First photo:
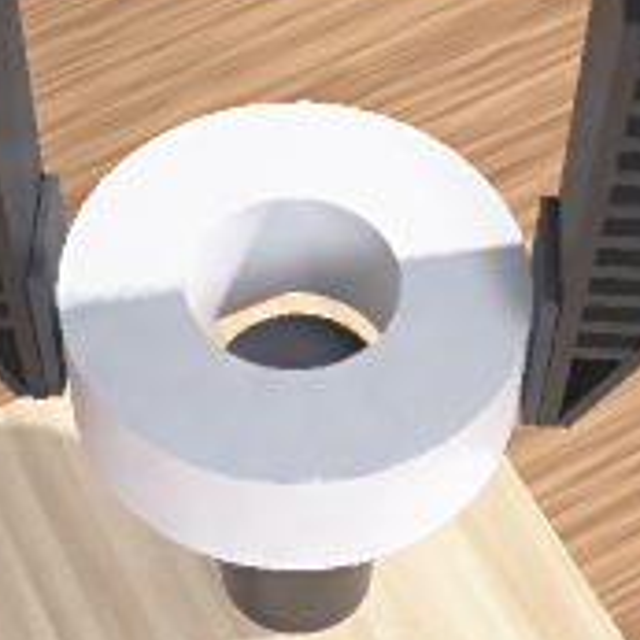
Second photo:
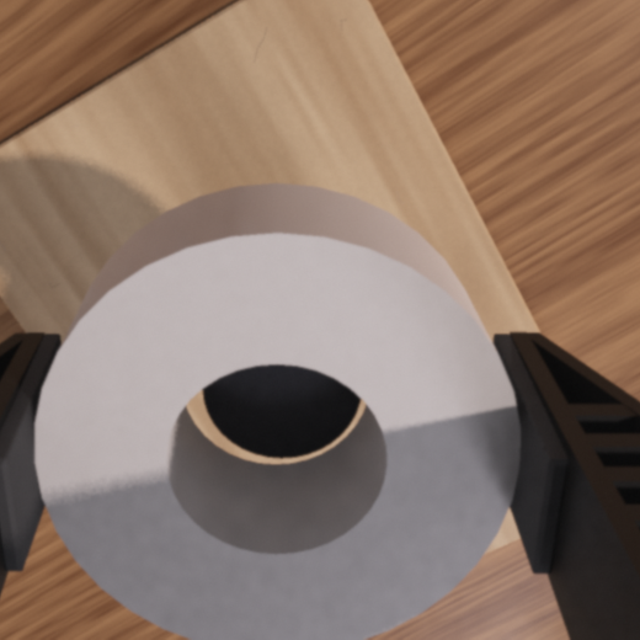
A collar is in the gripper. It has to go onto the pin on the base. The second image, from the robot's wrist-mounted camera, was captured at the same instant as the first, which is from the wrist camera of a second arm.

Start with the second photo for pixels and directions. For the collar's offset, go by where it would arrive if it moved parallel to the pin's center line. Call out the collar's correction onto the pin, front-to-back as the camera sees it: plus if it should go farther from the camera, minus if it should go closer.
+1.2 mm
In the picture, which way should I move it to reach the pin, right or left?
right
